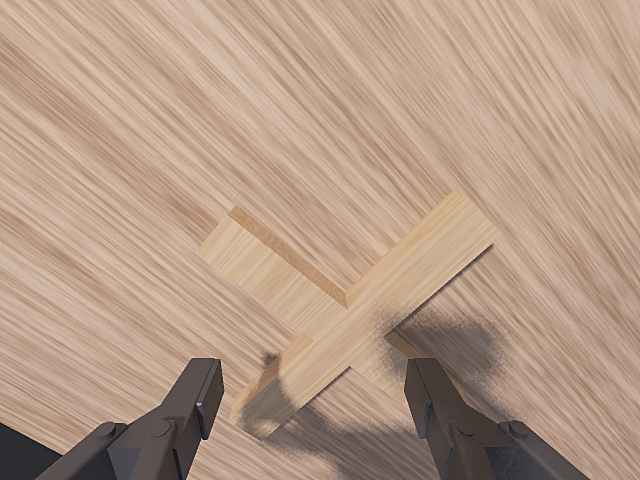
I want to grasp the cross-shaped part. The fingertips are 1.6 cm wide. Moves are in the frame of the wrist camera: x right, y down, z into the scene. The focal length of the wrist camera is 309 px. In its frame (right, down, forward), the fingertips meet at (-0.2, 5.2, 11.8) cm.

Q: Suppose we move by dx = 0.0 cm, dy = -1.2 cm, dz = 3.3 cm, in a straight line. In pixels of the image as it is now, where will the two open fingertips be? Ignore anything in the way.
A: (243, 320) and (386, 320)

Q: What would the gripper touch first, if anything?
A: The cross-shaped part

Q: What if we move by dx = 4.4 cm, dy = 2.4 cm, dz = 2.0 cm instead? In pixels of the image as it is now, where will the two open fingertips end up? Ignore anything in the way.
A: (335, 408) and (490, 407)

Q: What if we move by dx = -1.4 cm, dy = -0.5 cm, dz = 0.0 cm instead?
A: (186, 361) and (369, 361)

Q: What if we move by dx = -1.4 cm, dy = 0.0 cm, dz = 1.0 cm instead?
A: (196, 364) and (365, 364)

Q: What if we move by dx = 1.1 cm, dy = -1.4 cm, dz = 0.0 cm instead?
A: (251, 339) and (433, 339)

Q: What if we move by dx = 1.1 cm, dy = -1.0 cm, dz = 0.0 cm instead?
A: (252, 349) and (434, 349)
